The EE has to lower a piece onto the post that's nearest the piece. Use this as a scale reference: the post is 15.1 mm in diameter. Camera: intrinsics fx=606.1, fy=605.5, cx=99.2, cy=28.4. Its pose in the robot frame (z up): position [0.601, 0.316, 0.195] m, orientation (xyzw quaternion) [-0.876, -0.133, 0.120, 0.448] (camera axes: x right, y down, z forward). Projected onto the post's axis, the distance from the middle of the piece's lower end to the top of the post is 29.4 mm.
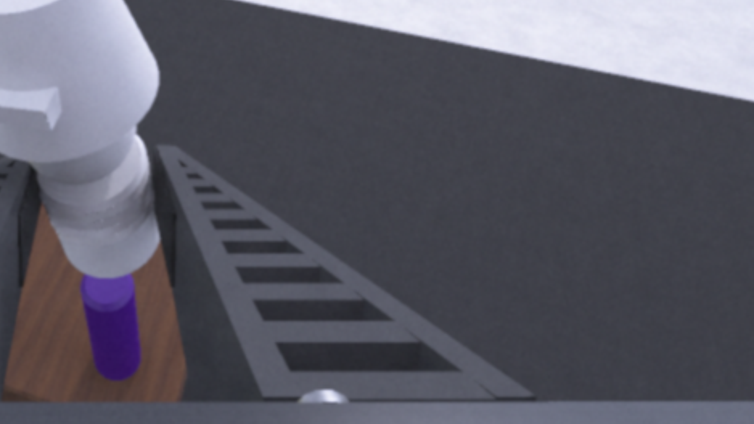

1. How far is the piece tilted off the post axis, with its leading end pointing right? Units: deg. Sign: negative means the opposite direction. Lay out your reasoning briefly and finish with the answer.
Leading end at [111, 231]
50 mm back along its center line: [64, 87]
If it were straight, that would be at [91, 75]
The difference has a component of 28.3 px left
At about 5.06 px/mm, that's 28.3 / 5.06 = 5.6 mm
Its tail end leans asin(5.6 / 50) = 6° that way, so its leading end points right
=> 6
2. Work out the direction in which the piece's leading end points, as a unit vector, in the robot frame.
[0.08, 0.09, -0.99]
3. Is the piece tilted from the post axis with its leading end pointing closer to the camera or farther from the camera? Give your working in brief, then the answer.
Leading end at [111, 231]
50 mm back along its center line: [64, 87]
If it were straight, that would be at [91, 75]
The difference has a component of 6.7 px closer to the camera
At about 3.21 px/mm, that's 6.7 / 3.21 = 2.1 mm
Its tail end leans asin(2.1 / 50) = 2° that way, so its leading end points farther from the camera
=> farther
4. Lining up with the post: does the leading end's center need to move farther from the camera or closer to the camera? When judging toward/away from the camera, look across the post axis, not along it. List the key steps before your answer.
Leading end at [111, 231], post at [106, 283]
Gap along the axis ≈ 29.4 mm
Pushed straight on, it lands at [120, 298]
Its miss has a component of 17.7 px closer to the camera
Scale that way ≈ 3.33 px/mm
Offset = 17.7 / 3.33 = 5.3 mm
=> farther
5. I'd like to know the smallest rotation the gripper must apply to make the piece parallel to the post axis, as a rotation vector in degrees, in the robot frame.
[-5, 5, 0]
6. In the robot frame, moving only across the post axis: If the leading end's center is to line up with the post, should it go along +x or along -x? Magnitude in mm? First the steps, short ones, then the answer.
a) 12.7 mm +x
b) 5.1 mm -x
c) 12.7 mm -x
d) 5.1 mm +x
Move right ≈ -3.1 mm, along [0.90, 0.44, 0.00]
Move farther from the camera ≈ 5.3 mm, along [-0.44, 0.90, 0.00]
x: -3.1 × 0.9 + 5.3 × -0.44 = -5.1 mm
=> b
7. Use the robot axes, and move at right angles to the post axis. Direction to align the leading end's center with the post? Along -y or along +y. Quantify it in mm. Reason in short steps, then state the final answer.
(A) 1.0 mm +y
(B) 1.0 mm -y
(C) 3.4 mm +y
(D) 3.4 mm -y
Move right ≈ -3.1 mm, along [0.90, 0.44, 0.00]
Move farther from the camera ≈ 5.3 mm, along [-0.44, 0.90, 0.00]
y: -3.1 × 0.44 + 5.3 × 0.9 = 3.4 mm
=> C
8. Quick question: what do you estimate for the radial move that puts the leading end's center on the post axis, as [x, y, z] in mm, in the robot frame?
[-5.1, 3.4, 0.0]
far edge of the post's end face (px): [104, 264]
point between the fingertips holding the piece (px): [97, 173]
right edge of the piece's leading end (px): [160, 221]
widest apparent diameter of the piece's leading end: 100 px
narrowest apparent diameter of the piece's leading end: 85 px
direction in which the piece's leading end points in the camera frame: [0.20, 0.77, 0.60]
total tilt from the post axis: 7°
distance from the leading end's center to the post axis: 6.2 mm
